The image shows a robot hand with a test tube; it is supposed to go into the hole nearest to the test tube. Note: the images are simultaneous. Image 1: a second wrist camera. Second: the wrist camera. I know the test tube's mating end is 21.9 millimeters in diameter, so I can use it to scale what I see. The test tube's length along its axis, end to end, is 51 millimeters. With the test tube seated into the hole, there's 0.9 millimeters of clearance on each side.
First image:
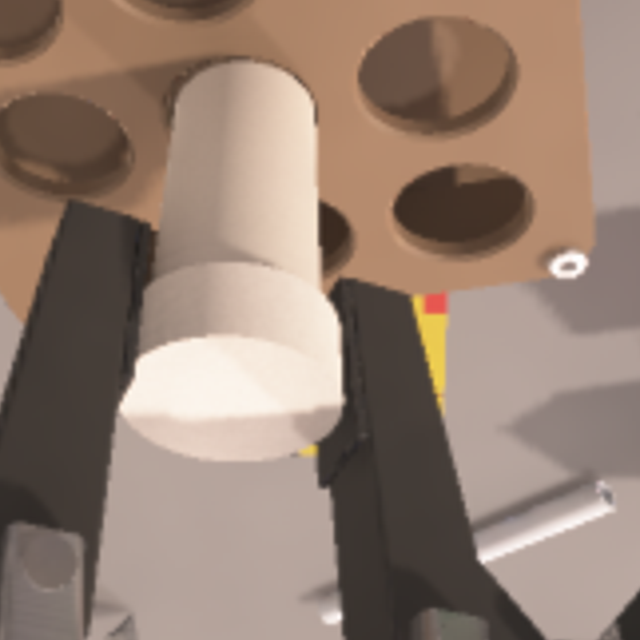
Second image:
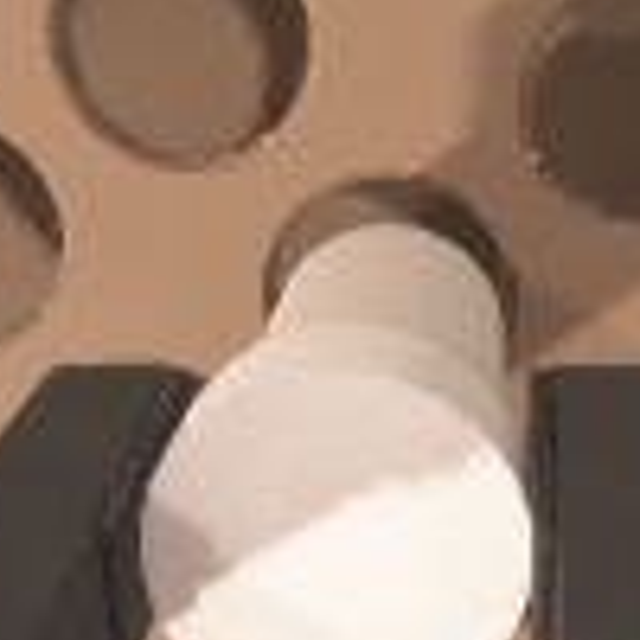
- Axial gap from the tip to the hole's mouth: 1.7 mm
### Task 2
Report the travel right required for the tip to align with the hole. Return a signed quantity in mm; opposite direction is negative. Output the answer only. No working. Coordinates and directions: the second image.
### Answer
-0.9
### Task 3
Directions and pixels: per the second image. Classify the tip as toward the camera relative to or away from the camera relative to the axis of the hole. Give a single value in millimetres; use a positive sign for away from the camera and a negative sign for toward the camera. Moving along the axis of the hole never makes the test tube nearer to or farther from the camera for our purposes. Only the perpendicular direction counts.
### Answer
2.8
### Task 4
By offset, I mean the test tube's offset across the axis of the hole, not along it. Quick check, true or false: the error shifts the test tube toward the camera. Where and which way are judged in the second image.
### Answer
False
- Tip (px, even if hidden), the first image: (244, 112)
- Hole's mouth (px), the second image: (390, 297)
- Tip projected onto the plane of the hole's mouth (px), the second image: (392, 326)
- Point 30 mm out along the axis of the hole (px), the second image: (362, 400)
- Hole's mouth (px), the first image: (239, 117)
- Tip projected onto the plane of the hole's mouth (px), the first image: (245, 104)
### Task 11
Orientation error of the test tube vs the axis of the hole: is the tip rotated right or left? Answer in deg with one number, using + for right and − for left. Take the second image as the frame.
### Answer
0
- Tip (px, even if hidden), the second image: (391, 331)
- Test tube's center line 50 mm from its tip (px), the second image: (338, 549)
